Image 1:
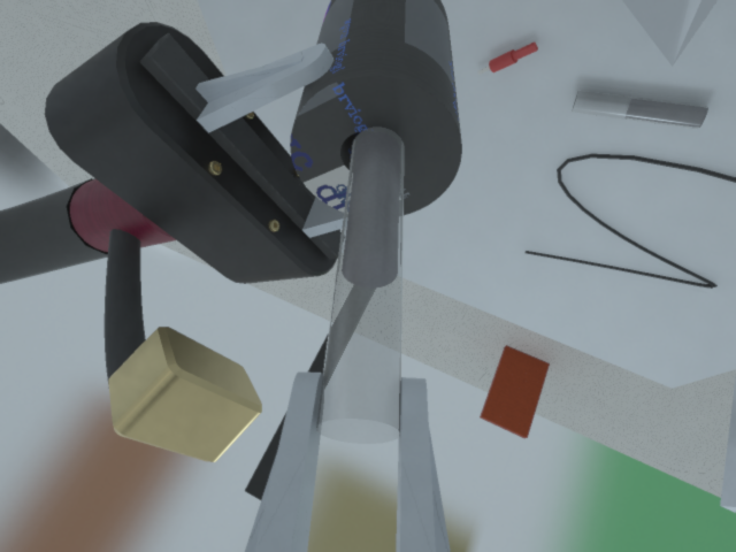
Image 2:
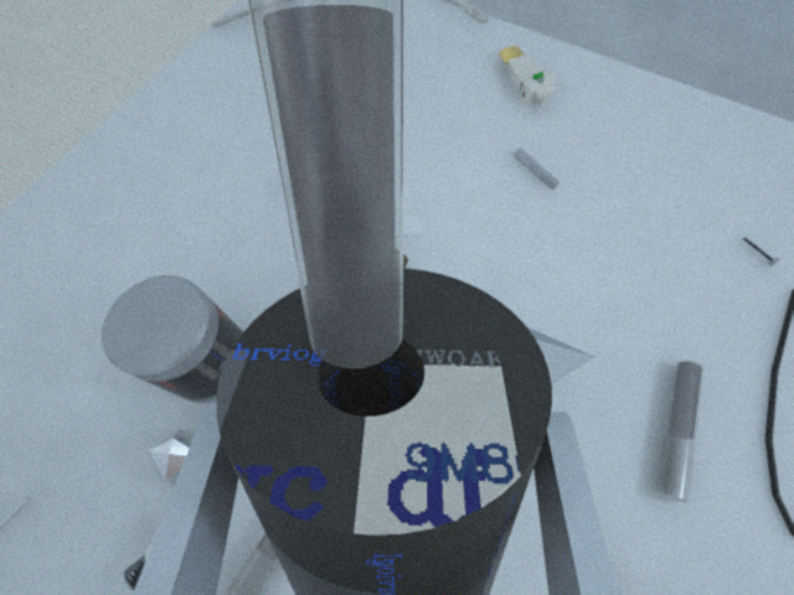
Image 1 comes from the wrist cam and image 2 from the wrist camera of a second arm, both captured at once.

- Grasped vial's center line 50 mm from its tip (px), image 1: [369, 277]
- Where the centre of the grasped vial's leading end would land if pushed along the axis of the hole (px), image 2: [357, 347]
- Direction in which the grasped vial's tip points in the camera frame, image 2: [0.00, 0.76, 0.65]
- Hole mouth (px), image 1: [368, 155]
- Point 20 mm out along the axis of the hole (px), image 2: [363, 278]
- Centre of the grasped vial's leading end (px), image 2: [356, 336]
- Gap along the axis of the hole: 2.6 mm
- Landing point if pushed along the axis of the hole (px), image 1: [378, 142]
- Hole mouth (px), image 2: [370, 370]
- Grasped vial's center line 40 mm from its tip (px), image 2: [336, 97]
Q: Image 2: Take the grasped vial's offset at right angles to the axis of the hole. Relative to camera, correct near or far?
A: Near
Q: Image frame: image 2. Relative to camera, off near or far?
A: Far
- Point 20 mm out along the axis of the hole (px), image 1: [363, 197]
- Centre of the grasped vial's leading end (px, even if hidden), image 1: [378, 147]
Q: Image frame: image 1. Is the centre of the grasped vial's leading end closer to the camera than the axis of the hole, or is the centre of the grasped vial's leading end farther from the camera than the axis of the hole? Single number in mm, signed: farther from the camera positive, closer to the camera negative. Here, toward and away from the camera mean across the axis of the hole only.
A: -5.3
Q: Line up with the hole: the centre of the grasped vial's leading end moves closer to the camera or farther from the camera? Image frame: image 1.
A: Farther
